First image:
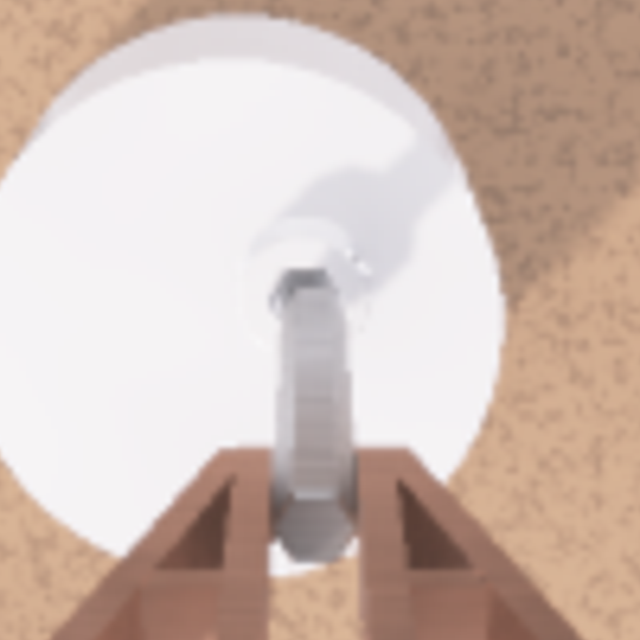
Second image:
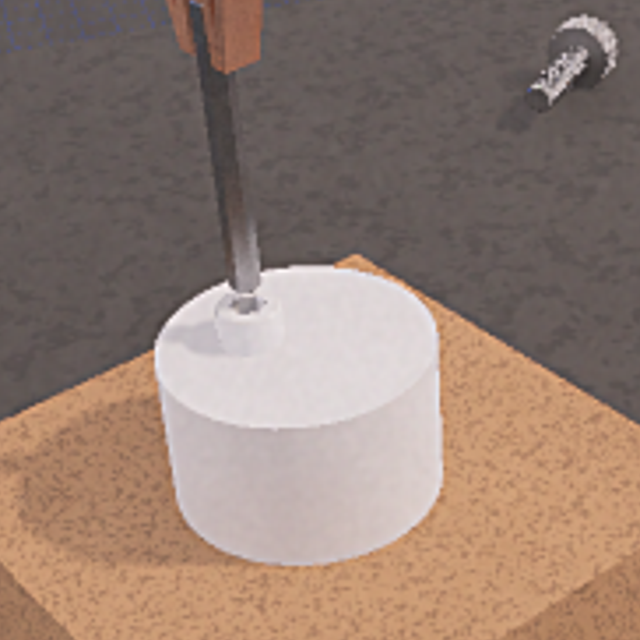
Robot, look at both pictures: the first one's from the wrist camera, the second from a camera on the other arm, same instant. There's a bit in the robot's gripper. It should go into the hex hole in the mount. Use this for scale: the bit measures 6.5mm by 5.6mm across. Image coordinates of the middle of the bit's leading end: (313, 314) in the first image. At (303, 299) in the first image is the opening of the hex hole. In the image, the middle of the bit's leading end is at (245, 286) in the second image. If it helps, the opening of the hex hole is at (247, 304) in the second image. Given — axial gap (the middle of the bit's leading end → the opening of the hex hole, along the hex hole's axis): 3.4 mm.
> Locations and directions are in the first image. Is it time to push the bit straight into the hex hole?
No. Move the bit 0.9 mm left and 0.7 mm toward the camera. Then slide it straight in.
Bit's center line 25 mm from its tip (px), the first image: (314, 387)
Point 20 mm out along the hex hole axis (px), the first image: (305, 357)
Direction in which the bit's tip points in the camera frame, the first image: [-0.01, -0.33, 0.94]
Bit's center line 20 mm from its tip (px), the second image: (233, 198)
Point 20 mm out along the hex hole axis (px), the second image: (237, 216)
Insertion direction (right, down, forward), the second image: [0.06, 0.79, 0.61]
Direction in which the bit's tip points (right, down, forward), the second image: [0.07, 0.78, 0.62]
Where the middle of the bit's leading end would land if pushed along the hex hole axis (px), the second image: (247, 301)
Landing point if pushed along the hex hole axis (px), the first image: (313, 305)
